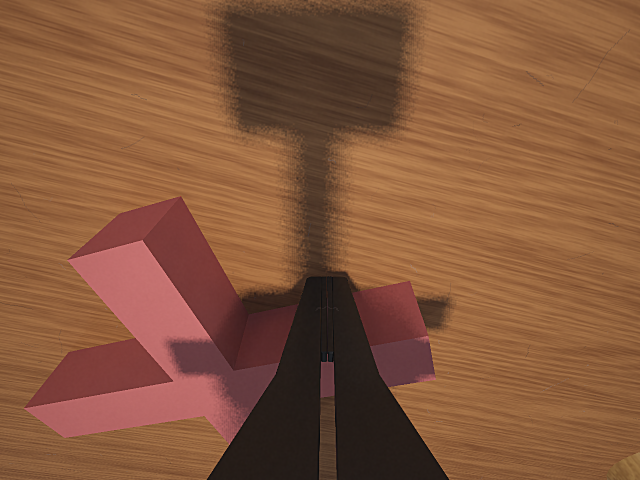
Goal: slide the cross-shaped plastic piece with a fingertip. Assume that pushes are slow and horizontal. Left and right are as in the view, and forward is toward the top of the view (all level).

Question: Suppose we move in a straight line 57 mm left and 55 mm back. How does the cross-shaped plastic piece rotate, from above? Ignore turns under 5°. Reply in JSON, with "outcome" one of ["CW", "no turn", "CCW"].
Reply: {"outcome": "no turn"}

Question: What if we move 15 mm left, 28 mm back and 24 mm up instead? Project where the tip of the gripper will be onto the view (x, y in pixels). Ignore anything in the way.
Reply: (286, 381)
